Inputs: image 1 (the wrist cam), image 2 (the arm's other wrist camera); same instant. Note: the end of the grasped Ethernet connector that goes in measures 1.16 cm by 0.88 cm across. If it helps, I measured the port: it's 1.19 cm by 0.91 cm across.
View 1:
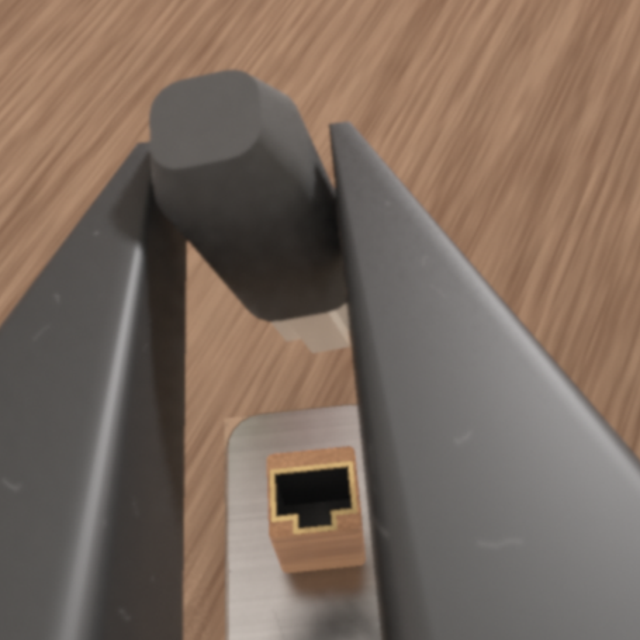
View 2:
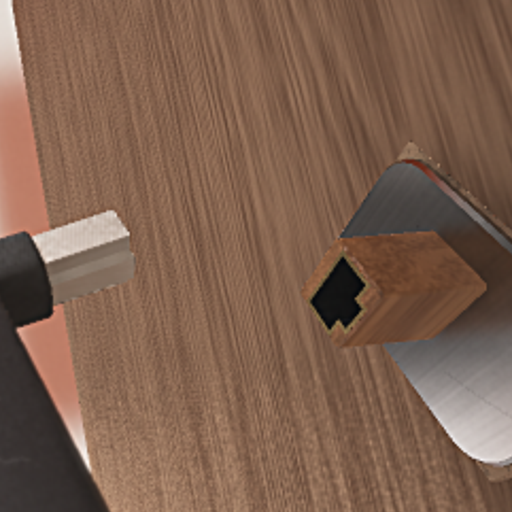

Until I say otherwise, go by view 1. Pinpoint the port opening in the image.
(312, 491)
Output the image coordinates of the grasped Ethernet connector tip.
(327, 311)
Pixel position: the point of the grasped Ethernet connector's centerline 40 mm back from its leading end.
(233, 163)
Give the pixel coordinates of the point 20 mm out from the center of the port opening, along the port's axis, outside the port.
(301, 439)
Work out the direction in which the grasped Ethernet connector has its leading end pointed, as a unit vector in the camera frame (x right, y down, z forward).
[0.20, 0.45, 0.87]
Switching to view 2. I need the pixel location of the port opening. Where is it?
(335, 294)
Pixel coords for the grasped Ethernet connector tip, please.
(121, 246)
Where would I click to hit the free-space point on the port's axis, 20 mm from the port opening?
(224, 304)
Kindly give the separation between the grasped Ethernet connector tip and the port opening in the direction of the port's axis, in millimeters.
36 mm
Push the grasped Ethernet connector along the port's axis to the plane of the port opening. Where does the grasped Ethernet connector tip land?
(320, 229)
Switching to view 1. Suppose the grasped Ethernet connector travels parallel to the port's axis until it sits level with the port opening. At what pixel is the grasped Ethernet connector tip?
(342, 425)
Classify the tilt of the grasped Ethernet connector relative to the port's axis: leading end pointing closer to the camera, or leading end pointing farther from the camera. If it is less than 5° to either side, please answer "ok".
Farther
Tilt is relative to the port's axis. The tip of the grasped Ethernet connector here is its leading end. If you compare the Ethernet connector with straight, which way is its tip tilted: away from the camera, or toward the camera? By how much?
Away from the camera, 9 degrees
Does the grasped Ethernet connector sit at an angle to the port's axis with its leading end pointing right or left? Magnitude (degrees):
Right, 10°
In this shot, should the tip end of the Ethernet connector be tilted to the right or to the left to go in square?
It should be tilted to the left.
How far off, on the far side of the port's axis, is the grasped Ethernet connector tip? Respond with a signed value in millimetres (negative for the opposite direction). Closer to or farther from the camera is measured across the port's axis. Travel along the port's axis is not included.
10
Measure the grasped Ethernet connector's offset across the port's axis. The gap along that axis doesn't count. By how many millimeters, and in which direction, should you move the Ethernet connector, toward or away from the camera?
10 mm toward the camera
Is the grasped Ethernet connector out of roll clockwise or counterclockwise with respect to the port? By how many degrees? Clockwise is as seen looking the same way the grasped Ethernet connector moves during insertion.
0°
